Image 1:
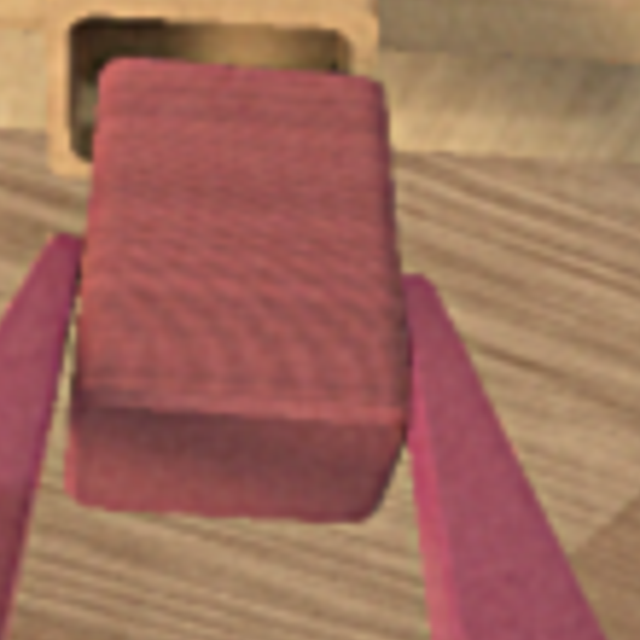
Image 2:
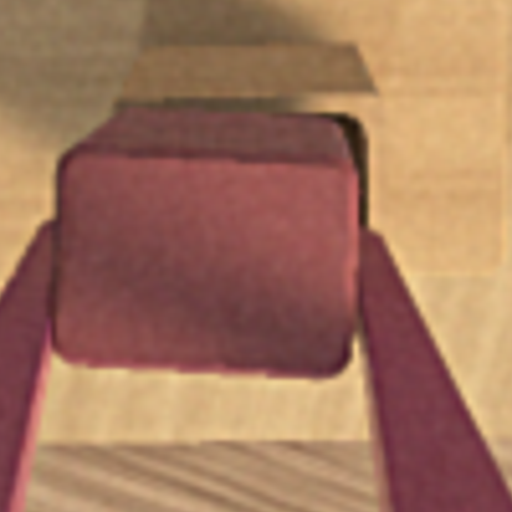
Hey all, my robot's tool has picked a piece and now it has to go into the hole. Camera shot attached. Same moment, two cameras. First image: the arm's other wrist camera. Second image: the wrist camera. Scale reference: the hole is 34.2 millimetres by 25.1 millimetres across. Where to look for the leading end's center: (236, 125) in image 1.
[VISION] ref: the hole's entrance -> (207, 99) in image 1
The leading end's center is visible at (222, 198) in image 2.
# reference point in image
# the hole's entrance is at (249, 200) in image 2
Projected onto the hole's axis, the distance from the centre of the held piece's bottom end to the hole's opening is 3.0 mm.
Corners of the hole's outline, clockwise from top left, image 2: (127, 117), (367, 111), (371, 283), (134, 287)
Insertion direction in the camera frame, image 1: [0.03, -0.61, 0.79]

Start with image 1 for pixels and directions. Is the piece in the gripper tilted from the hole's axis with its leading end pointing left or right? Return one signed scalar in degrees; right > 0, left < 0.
-1

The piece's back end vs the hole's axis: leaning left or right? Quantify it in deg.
Right, 1°
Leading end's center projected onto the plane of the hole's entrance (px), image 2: (223, 192)

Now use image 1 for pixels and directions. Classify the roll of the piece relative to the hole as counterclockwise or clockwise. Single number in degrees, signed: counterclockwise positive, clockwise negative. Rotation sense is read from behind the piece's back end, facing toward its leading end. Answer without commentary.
-4

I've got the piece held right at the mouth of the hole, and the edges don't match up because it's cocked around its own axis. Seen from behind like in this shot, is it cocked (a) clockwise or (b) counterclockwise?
a

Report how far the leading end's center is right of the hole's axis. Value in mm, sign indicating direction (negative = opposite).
4

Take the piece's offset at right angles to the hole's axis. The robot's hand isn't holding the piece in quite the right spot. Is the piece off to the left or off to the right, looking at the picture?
It's off to the right.

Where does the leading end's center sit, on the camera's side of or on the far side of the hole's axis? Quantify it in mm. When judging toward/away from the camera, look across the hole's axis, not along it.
Far side, 1 mm

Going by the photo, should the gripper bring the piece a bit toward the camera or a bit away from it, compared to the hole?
A bit toward the camera, 1 mm.
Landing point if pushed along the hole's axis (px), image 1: (237, 108)
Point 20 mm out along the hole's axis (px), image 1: (199, 223)
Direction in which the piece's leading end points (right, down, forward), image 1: [0.01, -0.70, 0.71]
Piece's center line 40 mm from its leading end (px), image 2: (204, 256)
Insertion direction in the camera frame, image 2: [0.04, -0.09, 1.00]
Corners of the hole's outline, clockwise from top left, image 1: (65, 13), (356, 29), (337, 178), (69, 163)
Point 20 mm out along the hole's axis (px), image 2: (248, 244)

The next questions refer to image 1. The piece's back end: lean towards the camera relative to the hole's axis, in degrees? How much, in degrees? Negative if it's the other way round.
-7

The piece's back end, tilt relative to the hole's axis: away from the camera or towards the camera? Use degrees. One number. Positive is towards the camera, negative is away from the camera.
-7
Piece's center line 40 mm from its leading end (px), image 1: (232, 434)
